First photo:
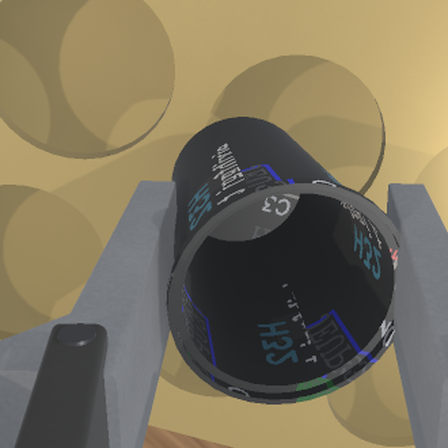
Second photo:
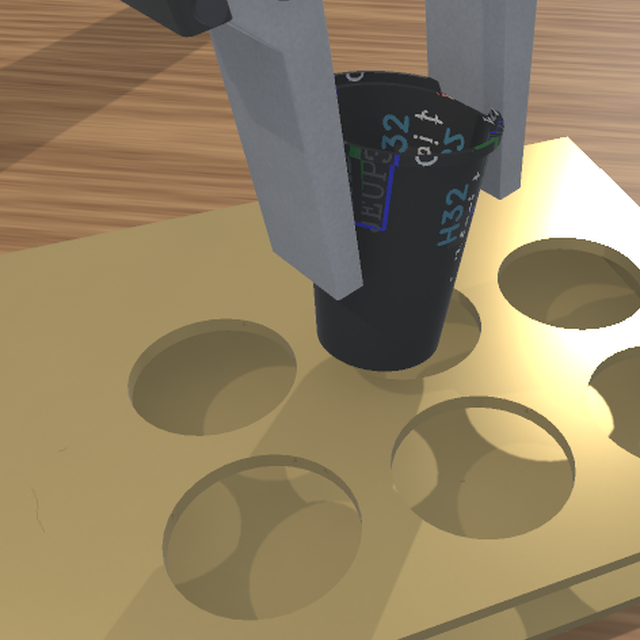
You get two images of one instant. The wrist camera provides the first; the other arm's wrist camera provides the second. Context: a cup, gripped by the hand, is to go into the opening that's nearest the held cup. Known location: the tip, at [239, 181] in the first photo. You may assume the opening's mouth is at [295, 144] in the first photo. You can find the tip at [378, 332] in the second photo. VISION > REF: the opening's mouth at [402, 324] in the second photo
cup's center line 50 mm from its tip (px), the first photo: [289, 290]
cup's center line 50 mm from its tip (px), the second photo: [397, 126]
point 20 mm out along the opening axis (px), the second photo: [401, 260]
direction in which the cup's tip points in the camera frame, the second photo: [-0.11, 0.71, 0.70]
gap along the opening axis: 8 mm
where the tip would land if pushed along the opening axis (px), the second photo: [379, 357]
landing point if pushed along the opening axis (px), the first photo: [238, 168]
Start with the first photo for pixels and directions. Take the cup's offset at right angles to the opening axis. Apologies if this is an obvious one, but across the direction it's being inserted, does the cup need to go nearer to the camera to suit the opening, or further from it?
nearer
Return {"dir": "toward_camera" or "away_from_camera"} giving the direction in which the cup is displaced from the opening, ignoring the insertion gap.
{"dir": "away_from_camera"}
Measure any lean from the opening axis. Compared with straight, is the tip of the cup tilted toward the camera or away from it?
The tip is tilted 2° toward the camera.
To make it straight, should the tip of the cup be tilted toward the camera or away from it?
The tip should be tilted 2° away from the camera.
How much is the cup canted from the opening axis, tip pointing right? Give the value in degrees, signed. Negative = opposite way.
-8
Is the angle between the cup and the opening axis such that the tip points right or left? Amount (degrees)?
left, 8°
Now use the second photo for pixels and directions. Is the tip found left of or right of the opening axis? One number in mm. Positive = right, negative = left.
-6
